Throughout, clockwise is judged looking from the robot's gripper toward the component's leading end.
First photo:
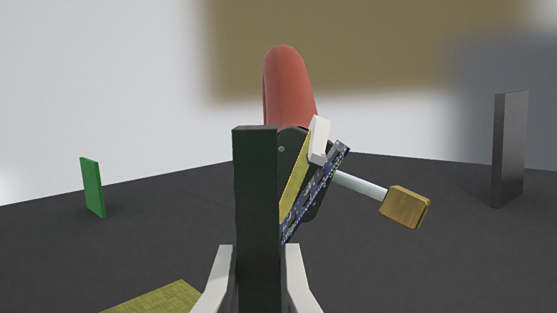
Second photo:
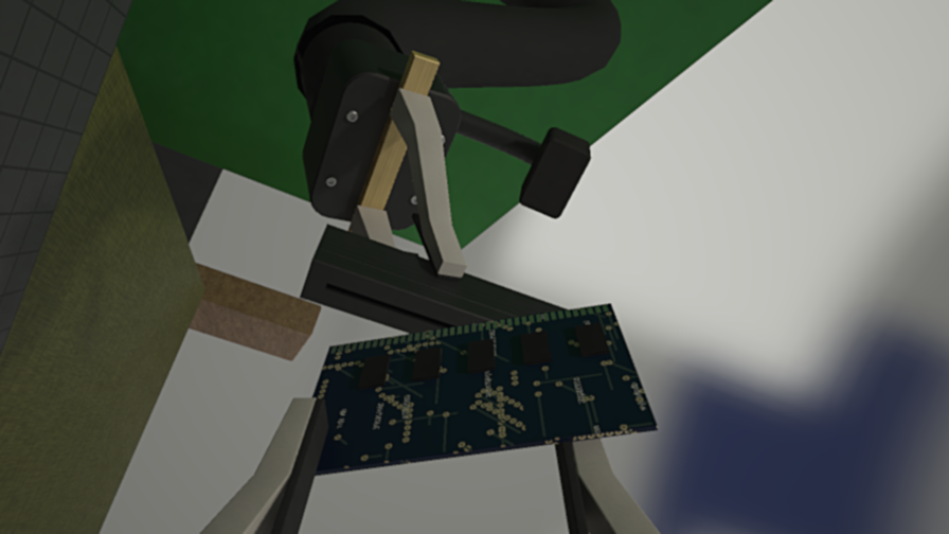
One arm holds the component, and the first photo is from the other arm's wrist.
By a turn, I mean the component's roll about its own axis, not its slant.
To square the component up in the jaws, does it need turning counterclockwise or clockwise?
Clockwise
